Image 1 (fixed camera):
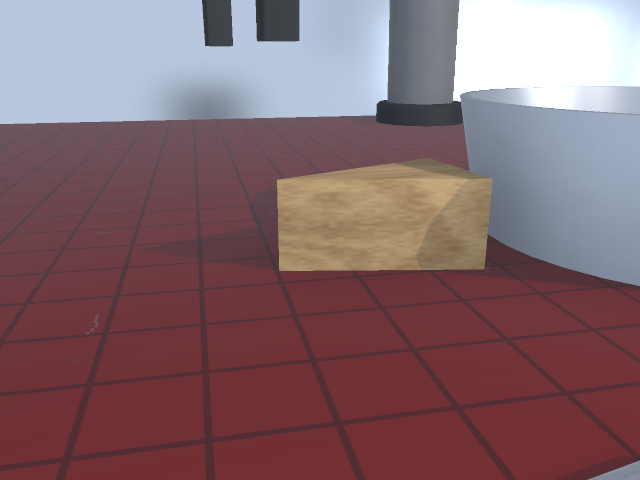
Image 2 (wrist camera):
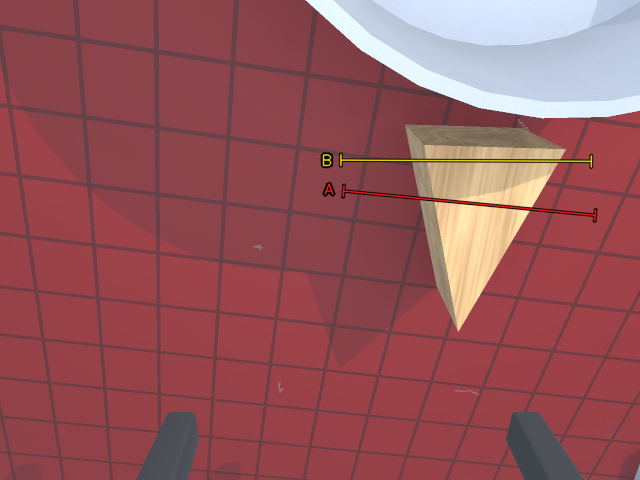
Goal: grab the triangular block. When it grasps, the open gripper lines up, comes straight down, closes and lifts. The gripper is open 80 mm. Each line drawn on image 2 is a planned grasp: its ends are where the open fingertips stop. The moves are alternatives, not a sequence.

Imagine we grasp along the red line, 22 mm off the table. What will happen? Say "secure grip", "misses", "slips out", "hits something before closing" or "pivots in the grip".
secure grip

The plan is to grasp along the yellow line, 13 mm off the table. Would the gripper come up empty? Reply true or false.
false
